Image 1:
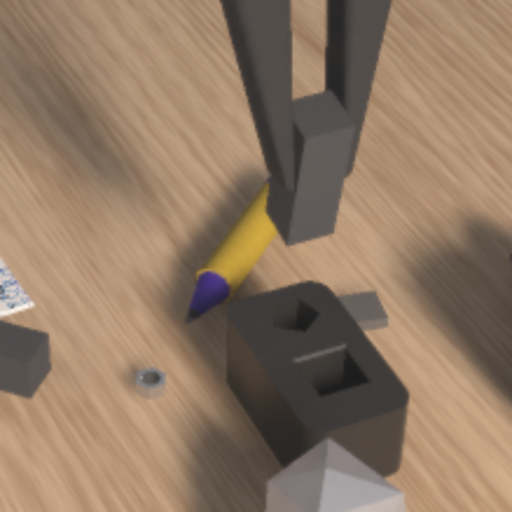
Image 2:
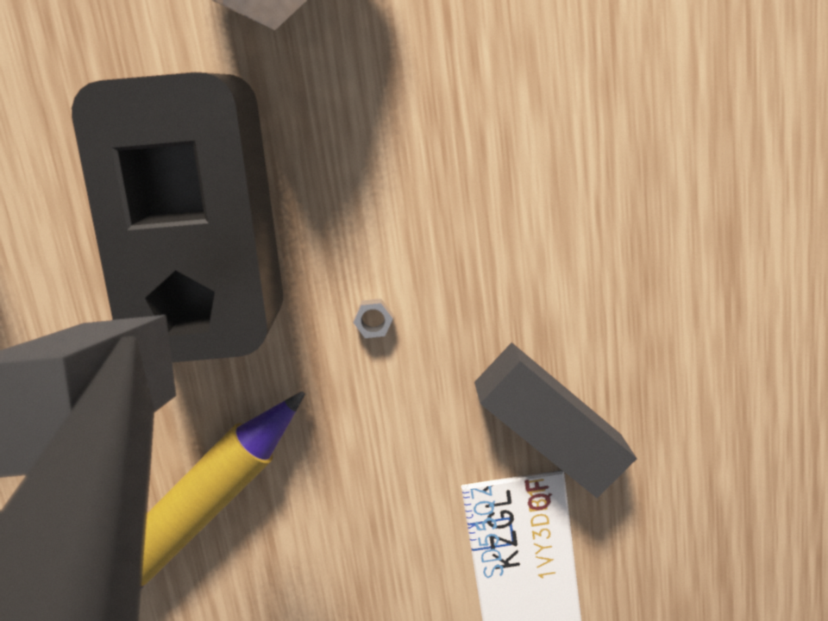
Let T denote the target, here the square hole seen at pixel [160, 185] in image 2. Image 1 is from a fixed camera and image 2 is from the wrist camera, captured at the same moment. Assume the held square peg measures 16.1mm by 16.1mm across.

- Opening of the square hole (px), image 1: (333, 370)
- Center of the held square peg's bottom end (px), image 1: (299, 222)
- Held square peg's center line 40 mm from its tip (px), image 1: (316, 126)
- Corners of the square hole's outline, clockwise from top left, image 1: (296, 360), (345, 346), (370, 379), (320, 394)
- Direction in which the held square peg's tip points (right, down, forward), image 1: [-0.06, 0.57, 0.82]
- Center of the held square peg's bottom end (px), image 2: (130, 359)
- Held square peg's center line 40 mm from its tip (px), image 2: (30, 411)
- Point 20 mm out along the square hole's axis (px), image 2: (132, 197)
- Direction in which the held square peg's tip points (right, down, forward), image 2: [0.00, -0.12, 0.99]
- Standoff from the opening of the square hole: 3.73 cm
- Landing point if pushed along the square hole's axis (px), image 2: (180, 307)
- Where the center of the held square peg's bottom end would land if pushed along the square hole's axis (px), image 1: (293, 314)
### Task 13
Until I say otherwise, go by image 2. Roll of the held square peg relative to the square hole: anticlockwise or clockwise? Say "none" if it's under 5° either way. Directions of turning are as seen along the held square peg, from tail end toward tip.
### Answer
none
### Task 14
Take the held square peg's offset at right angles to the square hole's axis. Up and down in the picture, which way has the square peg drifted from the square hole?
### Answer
Down
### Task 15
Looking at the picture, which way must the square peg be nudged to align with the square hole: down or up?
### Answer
Up
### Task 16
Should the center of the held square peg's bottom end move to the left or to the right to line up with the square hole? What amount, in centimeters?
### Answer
Left, 0.21 cm
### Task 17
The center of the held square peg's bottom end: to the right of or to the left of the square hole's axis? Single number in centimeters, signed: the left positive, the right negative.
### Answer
-0.21
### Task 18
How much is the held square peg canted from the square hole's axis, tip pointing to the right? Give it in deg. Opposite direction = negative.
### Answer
1.3
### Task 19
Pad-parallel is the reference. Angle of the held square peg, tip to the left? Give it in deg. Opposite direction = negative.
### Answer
-0.4
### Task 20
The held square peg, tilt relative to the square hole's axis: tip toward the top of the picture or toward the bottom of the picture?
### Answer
Down
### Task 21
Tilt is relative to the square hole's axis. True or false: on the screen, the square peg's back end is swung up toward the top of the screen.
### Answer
True
